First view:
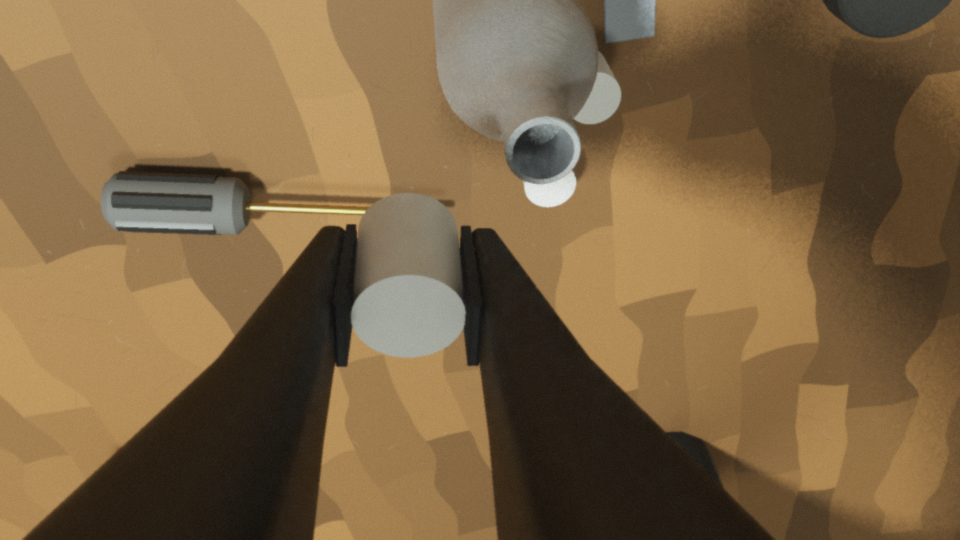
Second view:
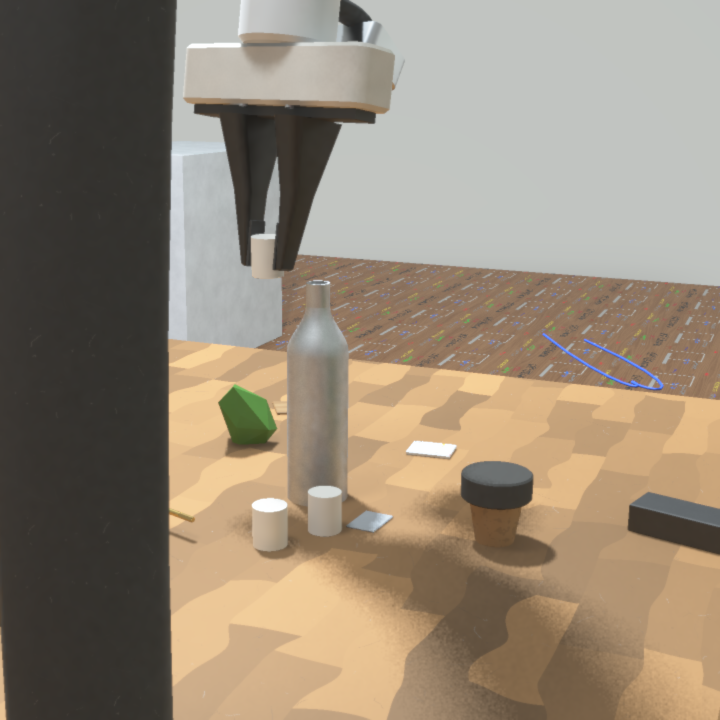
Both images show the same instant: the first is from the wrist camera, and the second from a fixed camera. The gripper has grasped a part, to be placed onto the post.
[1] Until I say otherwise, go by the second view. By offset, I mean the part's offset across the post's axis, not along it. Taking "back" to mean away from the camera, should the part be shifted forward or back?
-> forward
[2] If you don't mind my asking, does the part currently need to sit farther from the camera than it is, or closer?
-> closer
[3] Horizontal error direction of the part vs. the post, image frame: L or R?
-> L
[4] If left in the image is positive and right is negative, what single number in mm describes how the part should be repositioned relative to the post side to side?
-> -28.3 mm
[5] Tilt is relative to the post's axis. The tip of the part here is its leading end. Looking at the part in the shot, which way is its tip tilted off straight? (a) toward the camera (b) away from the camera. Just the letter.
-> b
